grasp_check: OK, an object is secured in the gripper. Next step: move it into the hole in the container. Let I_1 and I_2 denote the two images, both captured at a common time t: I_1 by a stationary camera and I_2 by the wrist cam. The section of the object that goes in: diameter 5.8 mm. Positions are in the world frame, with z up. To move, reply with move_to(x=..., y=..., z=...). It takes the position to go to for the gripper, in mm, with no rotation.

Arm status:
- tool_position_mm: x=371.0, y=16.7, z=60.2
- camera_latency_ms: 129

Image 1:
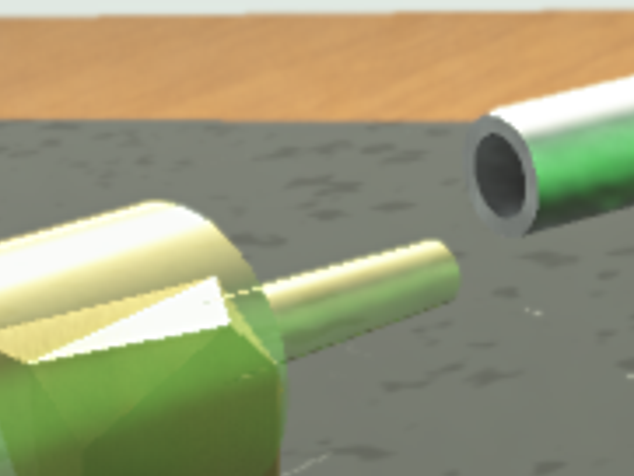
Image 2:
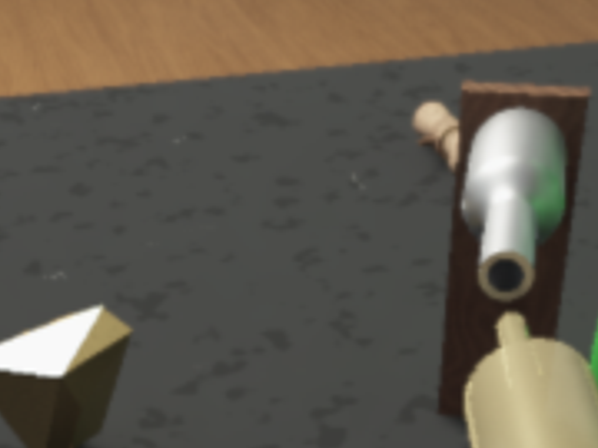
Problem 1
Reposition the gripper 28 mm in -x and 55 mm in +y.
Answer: move_to(x=343.0, y=71.7, z=60.2)
